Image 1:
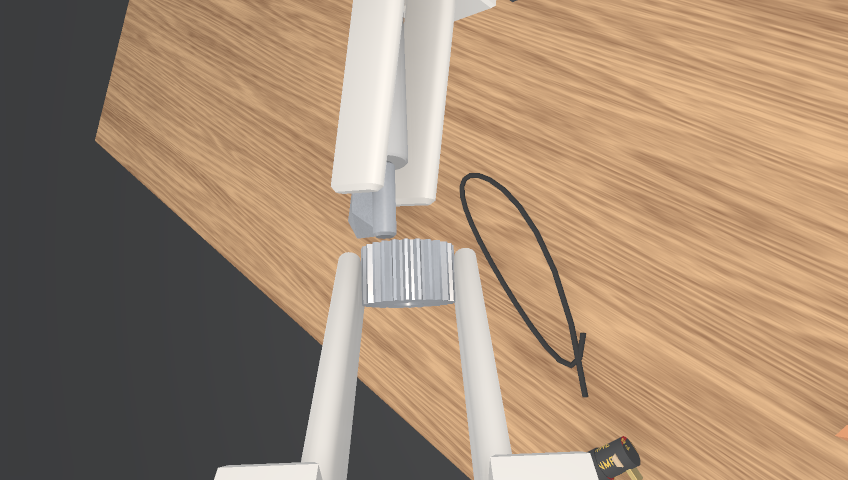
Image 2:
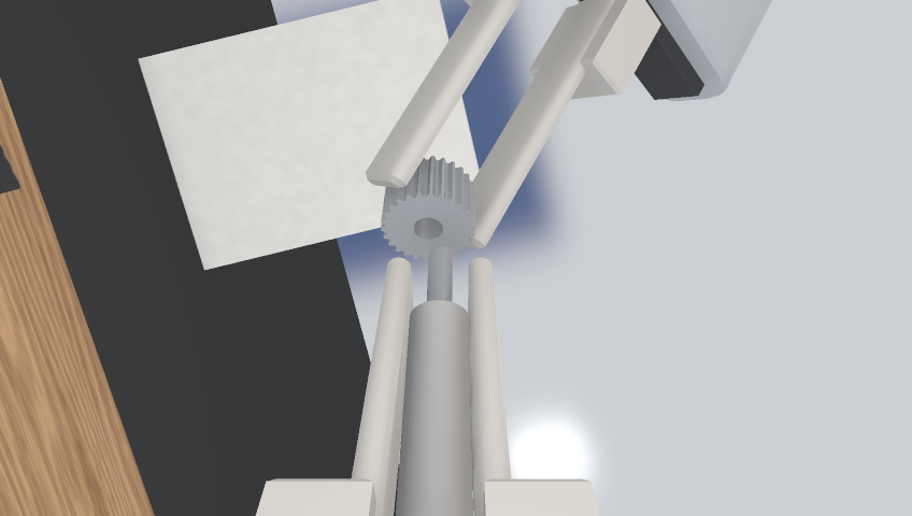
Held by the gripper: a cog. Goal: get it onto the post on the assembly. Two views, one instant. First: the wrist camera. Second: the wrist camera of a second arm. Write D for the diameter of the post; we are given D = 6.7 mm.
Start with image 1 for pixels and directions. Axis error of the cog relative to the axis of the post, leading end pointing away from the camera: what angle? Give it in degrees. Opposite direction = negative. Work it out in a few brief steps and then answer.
Leading end at (407, 248)
10 mm back along its center line: (408, 283)
If it were straight, that would be at (408, 283)
The difference has a component of 0.0 px toward the camera
At about 0.46 px/mm, that's 0.0 / 0.46 = 0.0 mm
Its back end leans asin(0.0 / 10) = 0° that way
Final answer: 0

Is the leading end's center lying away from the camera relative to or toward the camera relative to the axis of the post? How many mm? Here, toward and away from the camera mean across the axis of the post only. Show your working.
Image 1: leading end at (407, 248), post at (384, 236)
Image 2: leading end at (428, 228), post at (441, 252)
Let g be the gap along the axis, d the offset away from image 1's camera, and s the offset to the right in image 1
s ≈ 6.3 mm
In image 1 it looks 3.3 mm out along the axis: 0.98 g + 0.22 d = 3.3
In image 2 it looks 6.3 mm out along the axis: 0.73 g - 0.51 d + 0.46 s = 6.3
Solving: g = 3.7 mm, d = -1.4 mm
Final answer: toward, 1.4 mm

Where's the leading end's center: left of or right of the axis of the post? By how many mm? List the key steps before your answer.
Leading end at (407, 248), post at (384, 236)
Gap along the axis ≈ 3.7 mm
Pushed straight on, it lands at (406, 235)
Its miss has a component of 22.1 px right
Scale that way ≈ 3.54 px/mm
Offset = 22.1 / 3.54 = 6.2 mm
Final answer: right, 6.2 mm

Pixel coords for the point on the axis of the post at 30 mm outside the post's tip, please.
(387, 344)

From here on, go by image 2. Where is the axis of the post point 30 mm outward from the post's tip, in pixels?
(442, 182)

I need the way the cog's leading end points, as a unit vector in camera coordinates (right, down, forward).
[0.00, 0.73, -0.69]

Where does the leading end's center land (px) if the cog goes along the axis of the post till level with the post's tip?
(427, 238)

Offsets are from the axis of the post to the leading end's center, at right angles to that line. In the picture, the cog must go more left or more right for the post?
More right

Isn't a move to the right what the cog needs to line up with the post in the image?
Yes
